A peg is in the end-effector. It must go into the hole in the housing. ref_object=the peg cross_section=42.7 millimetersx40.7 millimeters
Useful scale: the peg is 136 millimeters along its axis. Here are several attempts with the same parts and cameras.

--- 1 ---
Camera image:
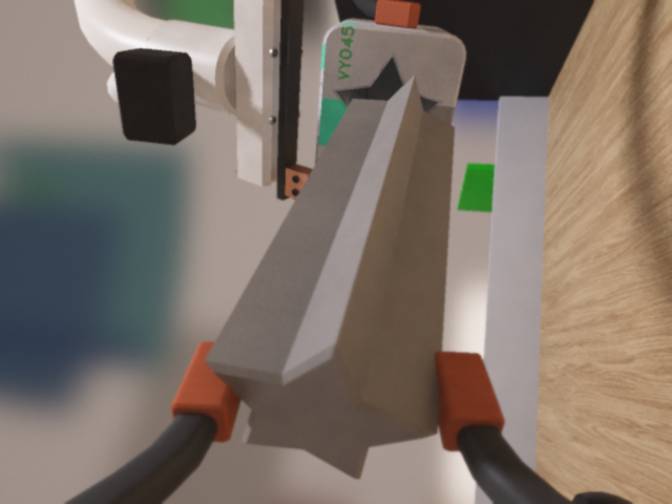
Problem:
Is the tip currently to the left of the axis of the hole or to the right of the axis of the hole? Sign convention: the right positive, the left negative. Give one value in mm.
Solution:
+6

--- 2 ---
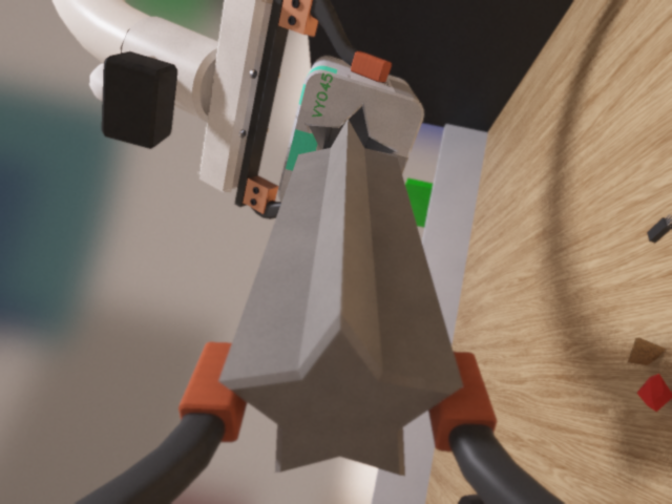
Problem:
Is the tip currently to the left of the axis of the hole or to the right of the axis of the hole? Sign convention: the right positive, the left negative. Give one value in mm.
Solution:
0

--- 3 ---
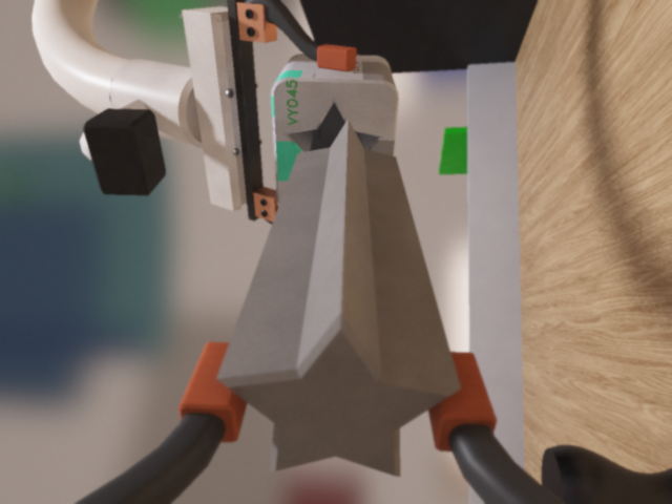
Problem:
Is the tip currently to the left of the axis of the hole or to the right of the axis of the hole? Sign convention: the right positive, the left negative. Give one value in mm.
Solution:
+7

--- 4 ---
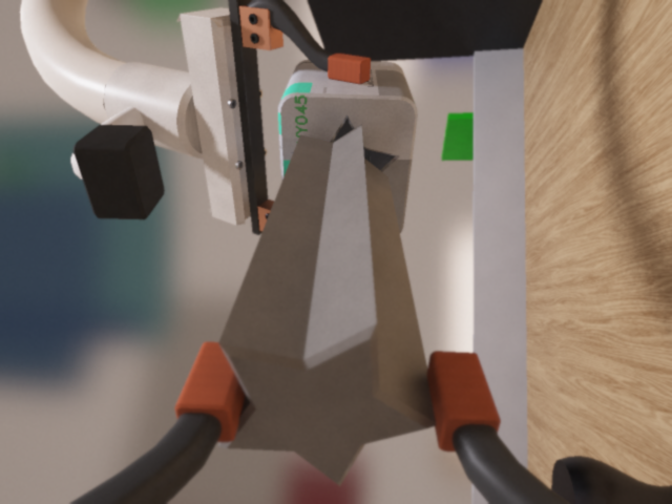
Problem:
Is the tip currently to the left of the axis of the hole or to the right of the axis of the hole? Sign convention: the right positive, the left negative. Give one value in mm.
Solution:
-3

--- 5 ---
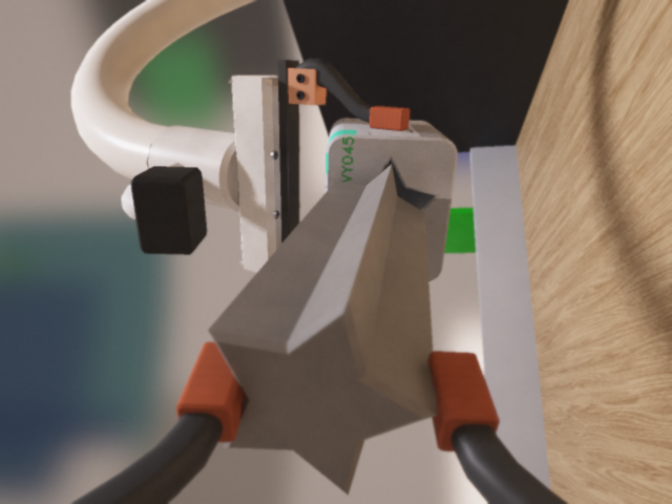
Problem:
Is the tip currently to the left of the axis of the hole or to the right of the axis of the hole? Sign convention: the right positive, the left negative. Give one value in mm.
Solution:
-5

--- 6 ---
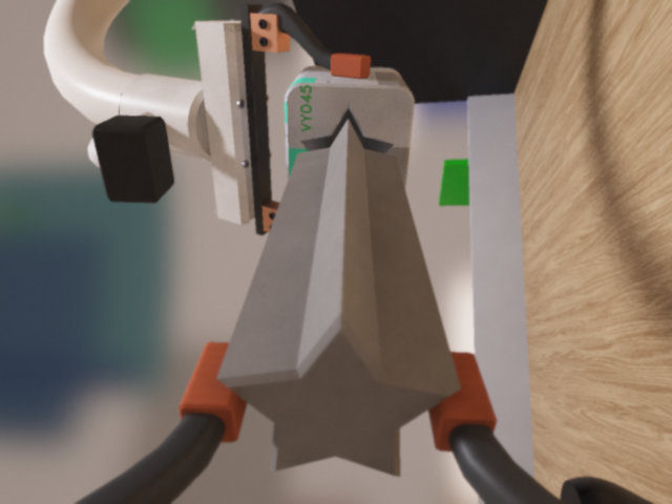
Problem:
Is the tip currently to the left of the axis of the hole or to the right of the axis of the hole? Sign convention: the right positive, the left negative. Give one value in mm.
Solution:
0

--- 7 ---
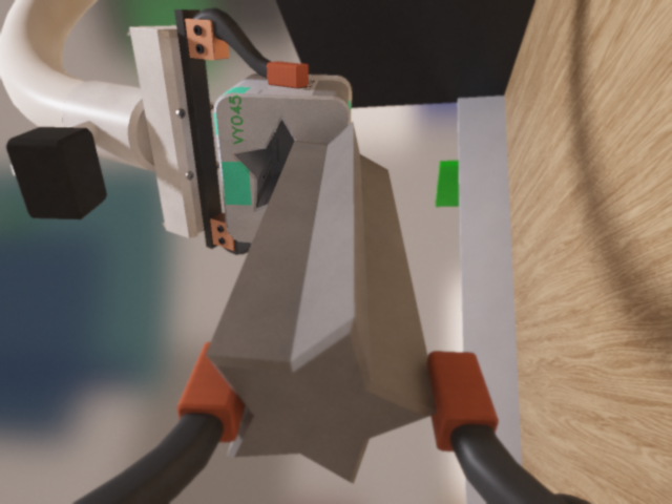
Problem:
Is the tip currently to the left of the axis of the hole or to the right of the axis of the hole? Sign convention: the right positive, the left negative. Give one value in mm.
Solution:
+23

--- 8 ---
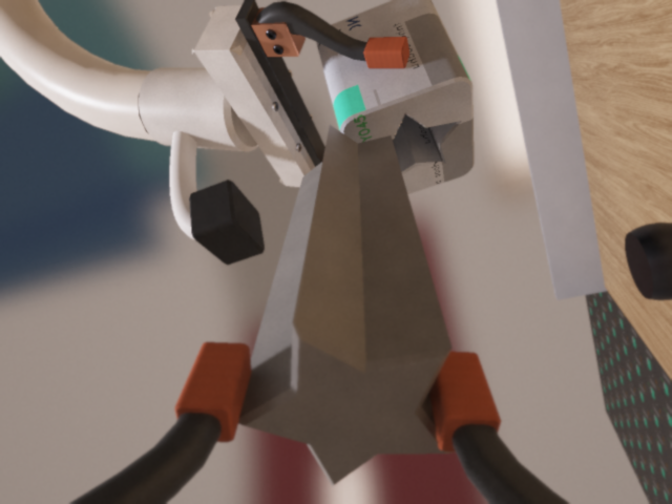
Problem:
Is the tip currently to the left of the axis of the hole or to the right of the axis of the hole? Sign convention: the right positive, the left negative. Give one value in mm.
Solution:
-29
